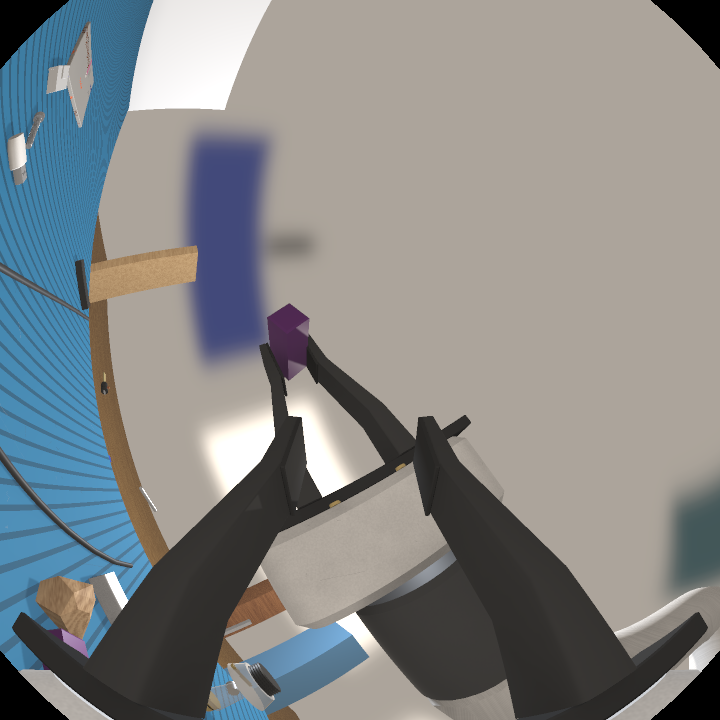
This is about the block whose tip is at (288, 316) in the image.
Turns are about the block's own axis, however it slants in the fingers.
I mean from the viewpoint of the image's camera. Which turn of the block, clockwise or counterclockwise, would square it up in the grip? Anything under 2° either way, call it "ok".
clockwise
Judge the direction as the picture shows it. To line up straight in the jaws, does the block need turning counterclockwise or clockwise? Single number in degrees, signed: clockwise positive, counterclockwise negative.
20.5
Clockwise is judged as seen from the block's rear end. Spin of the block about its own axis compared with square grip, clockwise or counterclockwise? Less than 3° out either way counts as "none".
clockwise
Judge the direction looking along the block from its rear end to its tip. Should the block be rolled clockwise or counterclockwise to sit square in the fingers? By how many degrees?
counterclockwise, 20.5°
